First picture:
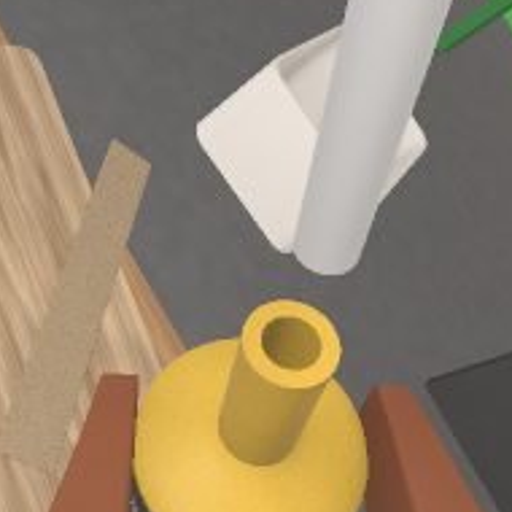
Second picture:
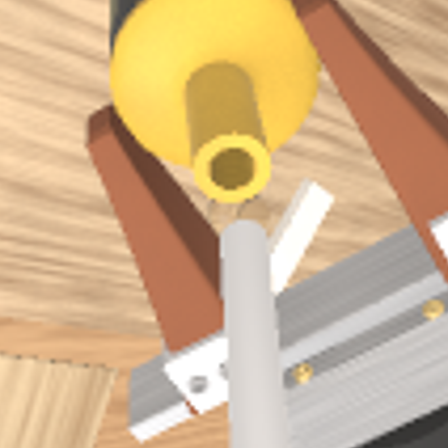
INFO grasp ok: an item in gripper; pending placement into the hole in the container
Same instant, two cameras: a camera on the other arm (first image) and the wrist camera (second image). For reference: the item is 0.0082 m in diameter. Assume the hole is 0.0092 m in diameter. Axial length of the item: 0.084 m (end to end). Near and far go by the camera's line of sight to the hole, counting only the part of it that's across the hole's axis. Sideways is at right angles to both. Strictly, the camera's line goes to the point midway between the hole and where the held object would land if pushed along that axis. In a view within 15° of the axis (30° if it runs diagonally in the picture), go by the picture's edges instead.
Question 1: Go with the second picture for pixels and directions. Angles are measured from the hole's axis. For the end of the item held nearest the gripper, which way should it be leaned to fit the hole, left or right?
right
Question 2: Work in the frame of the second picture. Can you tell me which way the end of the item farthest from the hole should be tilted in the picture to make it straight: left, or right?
Right
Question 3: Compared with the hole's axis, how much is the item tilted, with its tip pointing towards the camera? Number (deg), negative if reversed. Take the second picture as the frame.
1
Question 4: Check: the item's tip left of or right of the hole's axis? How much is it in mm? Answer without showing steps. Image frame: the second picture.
0 mm
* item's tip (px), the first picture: (326, 248)
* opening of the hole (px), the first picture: (291, 342)
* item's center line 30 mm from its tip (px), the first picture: (388, 35)
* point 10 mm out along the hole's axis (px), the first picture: (305, 306)
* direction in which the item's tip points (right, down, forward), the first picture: [-0.06, 0.63, 0.78]
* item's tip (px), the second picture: (243, 239)
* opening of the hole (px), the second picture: (232, 169)
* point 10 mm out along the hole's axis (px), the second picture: (237, 197)
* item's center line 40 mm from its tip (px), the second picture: (257, 402)
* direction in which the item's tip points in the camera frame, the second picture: [-0.02, -0.63, 0.78]
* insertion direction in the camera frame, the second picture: [-0.08, -0.61, 0.79]
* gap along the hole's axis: 23 mm
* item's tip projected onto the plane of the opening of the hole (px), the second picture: (231, 170)
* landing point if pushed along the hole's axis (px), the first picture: (289, 343)
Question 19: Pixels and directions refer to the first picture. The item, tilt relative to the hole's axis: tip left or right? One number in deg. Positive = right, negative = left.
3
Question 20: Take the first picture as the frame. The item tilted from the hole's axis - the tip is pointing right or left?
right
